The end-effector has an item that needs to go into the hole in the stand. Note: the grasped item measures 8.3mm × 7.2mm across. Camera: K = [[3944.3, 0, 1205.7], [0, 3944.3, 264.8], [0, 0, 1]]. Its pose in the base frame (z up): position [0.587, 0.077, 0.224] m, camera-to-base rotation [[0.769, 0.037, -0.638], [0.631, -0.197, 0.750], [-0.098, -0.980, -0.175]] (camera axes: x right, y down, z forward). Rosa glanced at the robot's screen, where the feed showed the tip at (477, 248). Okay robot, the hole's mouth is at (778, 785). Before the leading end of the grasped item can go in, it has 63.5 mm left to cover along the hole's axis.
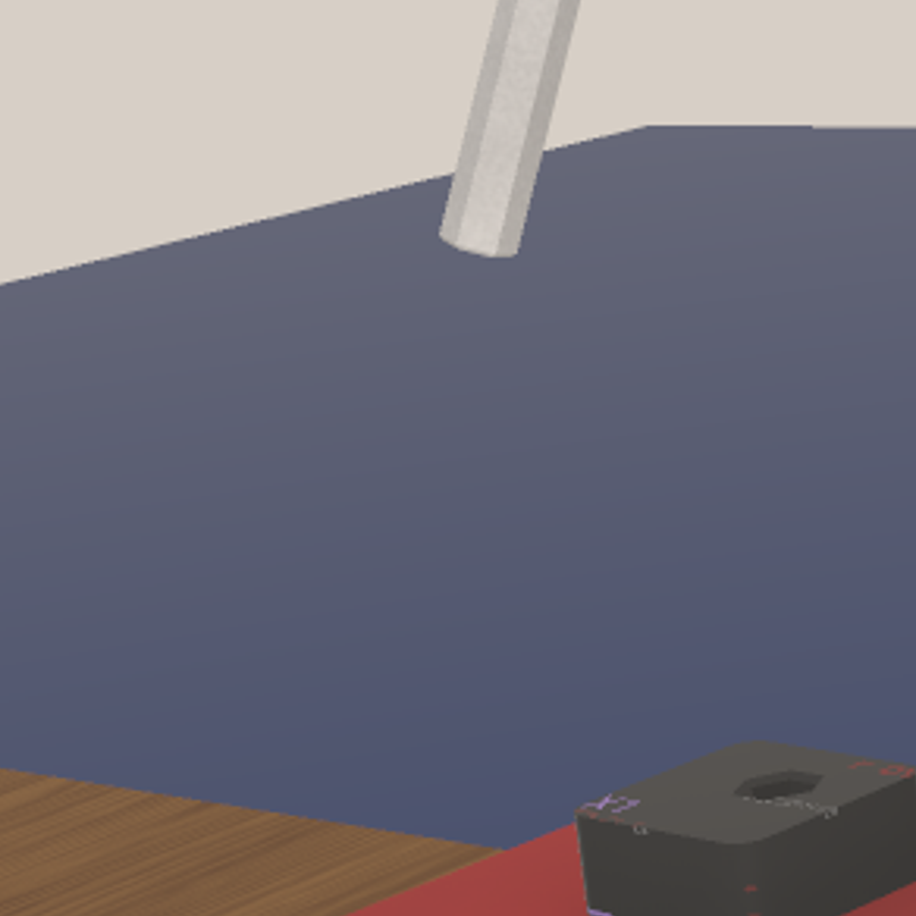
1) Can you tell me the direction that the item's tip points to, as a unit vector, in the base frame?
[-0.24, -0.27, -0.93]

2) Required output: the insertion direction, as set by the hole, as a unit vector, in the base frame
[0.00, 0.00, -1.00]

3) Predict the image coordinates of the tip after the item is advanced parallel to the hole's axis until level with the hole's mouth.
(553, 823)

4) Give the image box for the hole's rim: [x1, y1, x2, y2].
[741, 773, 815, 797]

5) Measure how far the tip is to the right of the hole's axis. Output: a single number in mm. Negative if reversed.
-24.6

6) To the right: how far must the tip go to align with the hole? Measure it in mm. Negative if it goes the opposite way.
24.6

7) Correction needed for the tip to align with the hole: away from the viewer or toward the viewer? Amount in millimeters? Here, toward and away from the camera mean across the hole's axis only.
Away, 2.1 mm

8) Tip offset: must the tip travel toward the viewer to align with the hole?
No

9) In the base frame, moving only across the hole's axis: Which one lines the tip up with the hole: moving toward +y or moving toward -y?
+y

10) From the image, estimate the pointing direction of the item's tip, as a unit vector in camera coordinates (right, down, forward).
[-0.26, 0.96, 0.12]

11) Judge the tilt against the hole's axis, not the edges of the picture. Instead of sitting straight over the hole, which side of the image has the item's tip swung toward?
Left

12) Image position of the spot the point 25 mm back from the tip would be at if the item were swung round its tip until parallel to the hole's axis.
(445, 14)
